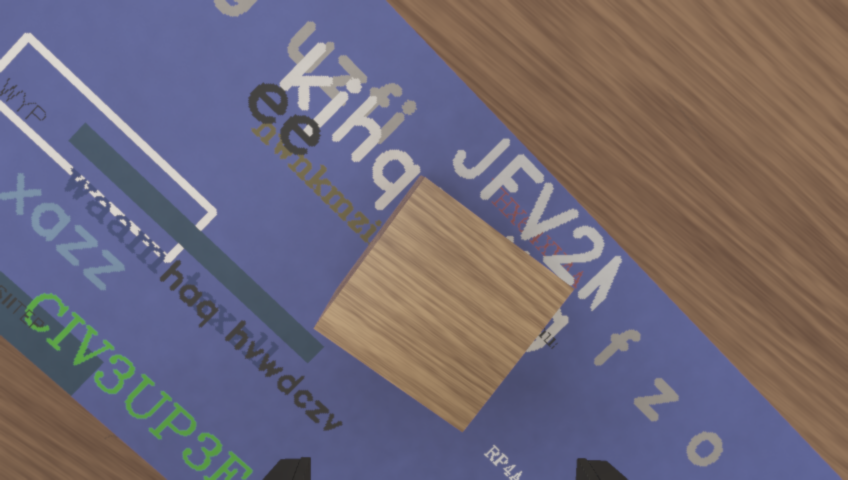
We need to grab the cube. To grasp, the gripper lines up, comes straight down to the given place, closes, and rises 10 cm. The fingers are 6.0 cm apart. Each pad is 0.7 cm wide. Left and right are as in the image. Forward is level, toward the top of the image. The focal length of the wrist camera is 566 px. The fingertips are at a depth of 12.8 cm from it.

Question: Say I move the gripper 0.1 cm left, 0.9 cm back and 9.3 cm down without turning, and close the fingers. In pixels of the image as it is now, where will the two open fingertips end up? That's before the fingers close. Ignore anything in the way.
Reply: (347, 365) and (500, 366)

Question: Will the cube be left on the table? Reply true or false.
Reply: true

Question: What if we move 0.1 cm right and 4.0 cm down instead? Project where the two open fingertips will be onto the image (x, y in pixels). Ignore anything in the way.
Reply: (337, 398) and (538, 400)

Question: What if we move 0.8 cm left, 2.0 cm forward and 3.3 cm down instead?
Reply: (300, 339) and (515, 342)

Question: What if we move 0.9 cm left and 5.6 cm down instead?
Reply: (310, 378) and (495, 380)

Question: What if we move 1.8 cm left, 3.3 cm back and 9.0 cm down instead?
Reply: (304, 427) and (458, 428)

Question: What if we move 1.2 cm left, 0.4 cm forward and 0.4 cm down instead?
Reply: (260, 448) and (519, 449)
